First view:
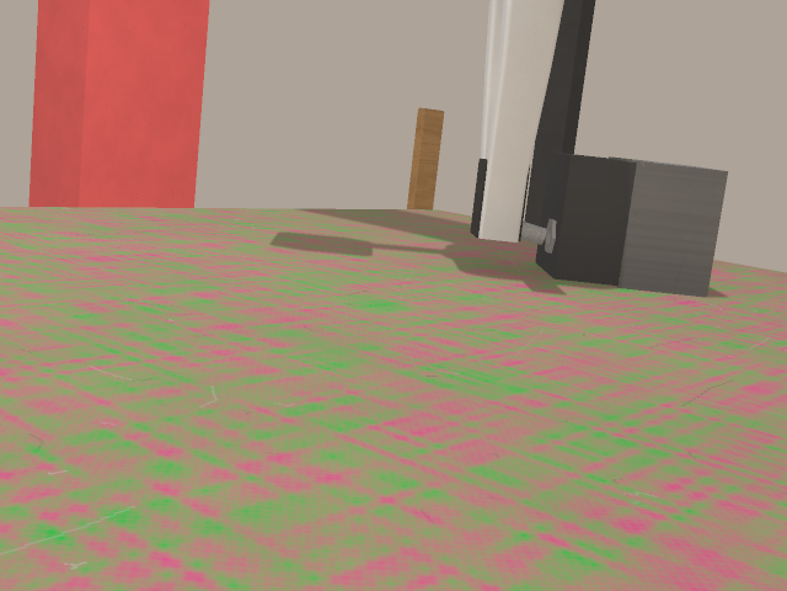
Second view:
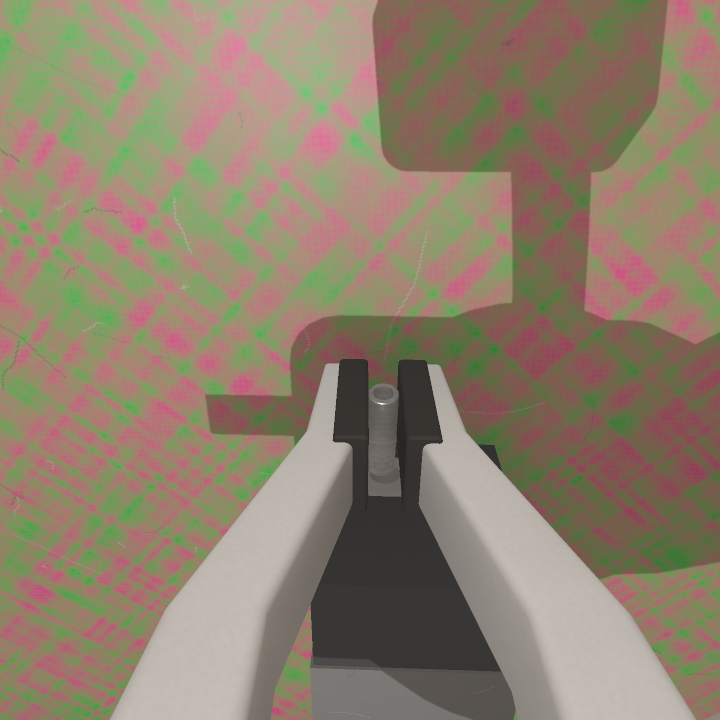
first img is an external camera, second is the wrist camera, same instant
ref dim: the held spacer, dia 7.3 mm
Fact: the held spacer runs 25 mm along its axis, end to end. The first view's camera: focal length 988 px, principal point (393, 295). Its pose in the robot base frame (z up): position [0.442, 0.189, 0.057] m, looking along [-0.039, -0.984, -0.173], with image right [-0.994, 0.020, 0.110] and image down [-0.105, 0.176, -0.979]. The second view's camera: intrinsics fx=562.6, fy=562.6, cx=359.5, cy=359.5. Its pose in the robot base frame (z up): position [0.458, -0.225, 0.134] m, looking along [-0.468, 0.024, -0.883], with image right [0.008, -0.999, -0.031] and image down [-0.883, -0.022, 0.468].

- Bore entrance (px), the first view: (548, 235)
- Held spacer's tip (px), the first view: (543, 236)
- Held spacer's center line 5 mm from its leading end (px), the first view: (532, 233)
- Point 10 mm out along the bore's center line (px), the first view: (525, 233)
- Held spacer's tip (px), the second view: (380, 465)
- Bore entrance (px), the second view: (385, 473)
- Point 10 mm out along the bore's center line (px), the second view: (386, 442)
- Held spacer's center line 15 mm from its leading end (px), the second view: (382, 424)
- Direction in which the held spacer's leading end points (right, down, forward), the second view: [0.00, 0.78, 0.63]
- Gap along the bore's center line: 2.3 mm
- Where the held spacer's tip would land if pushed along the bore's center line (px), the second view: (380, 472)
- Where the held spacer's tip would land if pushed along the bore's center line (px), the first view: (548, 237)
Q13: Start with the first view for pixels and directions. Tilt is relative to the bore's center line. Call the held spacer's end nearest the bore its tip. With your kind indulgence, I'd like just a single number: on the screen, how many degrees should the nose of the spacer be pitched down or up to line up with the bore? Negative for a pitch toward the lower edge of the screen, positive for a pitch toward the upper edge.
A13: +11°
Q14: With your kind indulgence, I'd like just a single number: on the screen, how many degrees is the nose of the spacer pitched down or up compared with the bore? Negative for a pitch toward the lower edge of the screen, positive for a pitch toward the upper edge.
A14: -11°
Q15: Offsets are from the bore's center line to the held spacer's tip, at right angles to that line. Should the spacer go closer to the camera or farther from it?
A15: Farther
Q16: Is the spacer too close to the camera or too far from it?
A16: Too close
